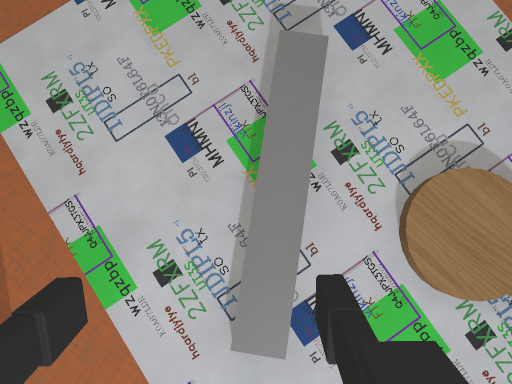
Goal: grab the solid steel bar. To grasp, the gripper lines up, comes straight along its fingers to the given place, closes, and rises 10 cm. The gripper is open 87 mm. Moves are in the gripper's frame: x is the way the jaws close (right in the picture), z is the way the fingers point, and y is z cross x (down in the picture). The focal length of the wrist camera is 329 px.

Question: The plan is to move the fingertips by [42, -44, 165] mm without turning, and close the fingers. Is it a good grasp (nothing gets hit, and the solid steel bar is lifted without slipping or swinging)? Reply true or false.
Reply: false

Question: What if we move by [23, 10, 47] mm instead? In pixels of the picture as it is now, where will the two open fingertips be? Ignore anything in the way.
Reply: [178, 269] and [344, 267]
